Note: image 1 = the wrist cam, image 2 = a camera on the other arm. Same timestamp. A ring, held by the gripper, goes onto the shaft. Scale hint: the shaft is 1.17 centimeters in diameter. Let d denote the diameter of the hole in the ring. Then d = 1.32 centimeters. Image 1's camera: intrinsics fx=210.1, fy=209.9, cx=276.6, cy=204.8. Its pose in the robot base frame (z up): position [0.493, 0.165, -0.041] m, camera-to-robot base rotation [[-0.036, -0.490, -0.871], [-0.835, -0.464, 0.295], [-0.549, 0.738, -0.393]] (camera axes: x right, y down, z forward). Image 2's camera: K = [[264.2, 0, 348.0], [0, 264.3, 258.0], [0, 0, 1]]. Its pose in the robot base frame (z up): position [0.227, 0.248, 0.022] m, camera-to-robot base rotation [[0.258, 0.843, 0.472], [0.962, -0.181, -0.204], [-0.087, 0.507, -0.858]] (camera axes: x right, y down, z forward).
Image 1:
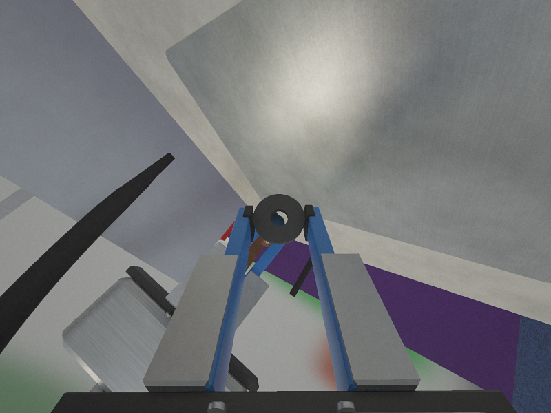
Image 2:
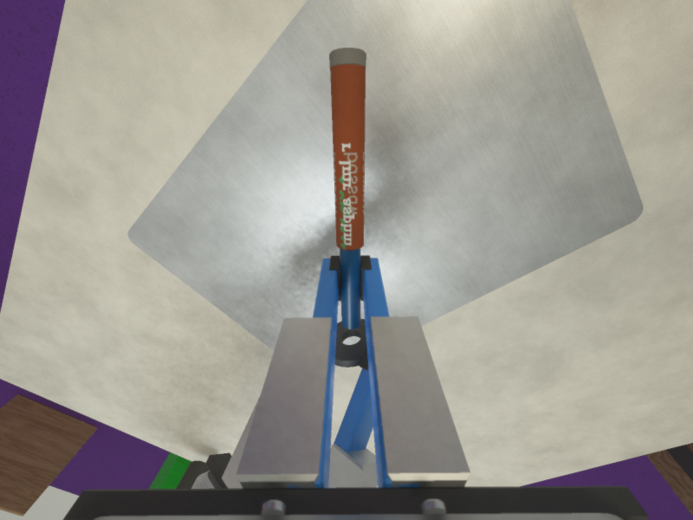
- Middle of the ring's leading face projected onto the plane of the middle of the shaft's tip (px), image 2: [350, 323]
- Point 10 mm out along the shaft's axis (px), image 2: [351, 336]
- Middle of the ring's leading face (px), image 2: [350, 337]
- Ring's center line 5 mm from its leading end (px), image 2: [352, 343]
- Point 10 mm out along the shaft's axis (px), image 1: [278, 219]
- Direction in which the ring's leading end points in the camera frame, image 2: [-0.17, -0.89, -0.42]
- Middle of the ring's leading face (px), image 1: [279, 219]
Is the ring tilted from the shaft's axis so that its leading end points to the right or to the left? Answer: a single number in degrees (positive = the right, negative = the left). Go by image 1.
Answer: 6.3
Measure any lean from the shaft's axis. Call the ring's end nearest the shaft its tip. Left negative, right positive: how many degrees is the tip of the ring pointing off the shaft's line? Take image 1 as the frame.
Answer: 6.3°
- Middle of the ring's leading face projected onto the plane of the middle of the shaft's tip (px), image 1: [277, 222]
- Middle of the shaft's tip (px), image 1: [277, 222]
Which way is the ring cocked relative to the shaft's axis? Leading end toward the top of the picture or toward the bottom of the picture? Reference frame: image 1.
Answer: Down
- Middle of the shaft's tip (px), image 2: [351, 323]
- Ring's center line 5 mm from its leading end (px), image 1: [279, 217]
